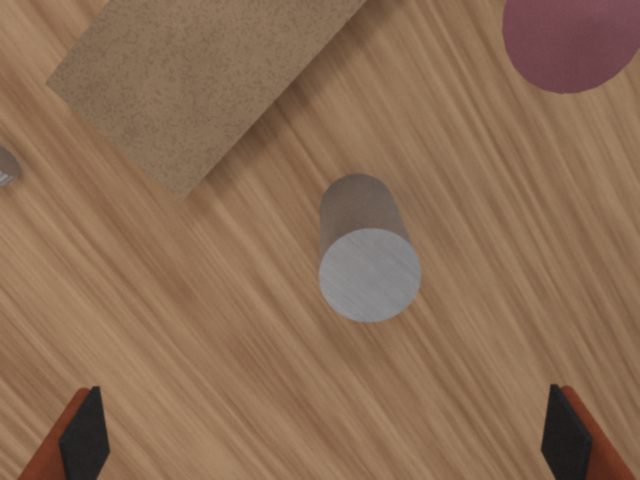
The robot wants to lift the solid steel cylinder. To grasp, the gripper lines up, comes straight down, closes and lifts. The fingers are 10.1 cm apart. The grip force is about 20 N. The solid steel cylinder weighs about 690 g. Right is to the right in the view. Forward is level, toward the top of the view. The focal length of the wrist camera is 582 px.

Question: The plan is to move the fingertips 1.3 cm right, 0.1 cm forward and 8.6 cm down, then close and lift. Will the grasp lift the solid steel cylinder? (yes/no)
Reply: yes
